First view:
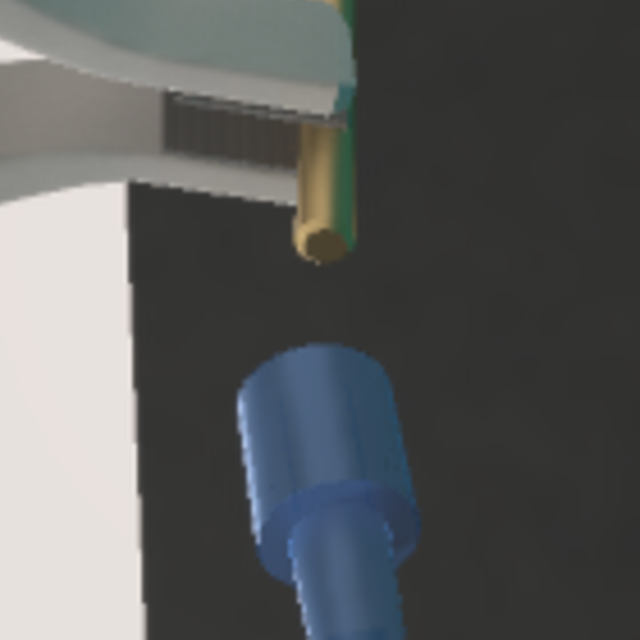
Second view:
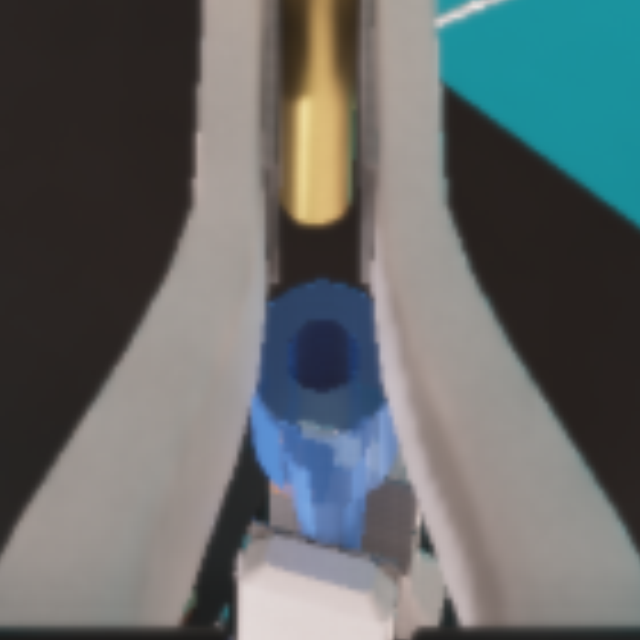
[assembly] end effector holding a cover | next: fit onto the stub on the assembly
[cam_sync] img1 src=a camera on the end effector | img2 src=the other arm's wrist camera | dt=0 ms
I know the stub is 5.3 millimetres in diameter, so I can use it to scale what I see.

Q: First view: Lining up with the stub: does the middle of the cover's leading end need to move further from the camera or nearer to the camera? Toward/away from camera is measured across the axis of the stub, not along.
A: Further

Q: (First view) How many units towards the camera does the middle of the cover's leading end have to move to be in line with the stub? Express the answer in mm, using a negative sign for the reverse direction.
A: -1.1

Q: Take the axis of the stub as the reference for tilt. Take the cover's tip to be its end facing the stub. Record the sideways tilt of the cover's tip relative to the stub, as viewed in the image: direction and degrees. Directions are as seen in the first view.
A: Left, 8°

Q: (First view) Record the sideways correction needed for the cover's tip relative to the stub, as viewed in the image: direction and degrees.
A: Right, 8°

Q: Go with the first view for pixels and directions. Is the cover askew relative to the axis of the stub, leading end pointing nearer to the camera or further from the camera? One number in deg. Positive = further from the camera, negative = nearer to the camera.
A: 0

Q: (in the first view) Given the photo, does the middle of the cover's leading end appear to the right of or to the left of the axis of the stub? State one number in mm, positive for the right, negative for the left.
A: -0.6

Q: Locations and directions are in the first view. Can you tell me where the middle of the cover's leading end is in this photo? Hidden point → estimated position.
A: [314, 398]

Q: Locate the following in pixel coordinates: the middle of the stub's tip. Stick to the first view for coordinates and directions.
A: [325, 246]

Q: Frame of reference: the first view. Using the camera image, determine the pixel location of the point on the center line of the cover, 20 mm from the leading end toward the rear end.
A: [348, 589]

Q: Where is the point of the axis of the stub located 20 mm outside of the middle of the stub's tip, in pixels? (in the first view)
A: [321, 408]

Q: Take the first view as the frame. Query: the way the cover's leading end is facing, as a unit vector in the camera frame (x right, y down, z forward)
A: [-0.16, -0.64, 0.75]

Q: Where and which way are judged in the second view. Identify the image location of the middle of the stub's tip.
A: [315, 197]

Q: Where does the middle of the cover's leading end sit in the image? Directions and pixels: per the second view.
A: [323, 356]

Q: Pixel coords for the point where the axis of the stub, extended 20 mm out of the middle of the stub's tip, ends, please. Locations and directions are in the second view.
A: [311, 346]

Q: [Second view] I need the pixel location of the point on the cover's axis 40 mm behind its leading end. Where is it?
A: [331, 534]

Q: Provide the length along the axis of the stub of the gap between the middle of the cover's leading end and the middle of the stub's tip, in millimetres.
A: 20.0 mm

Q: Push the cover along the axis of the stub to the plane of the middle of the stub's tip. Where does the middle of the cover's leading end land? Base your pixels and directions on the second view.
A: [328, 207]

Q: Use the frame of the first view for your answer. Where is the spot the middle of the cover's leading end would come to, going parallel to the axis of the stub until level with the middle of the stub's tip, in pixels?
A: [318, 236]
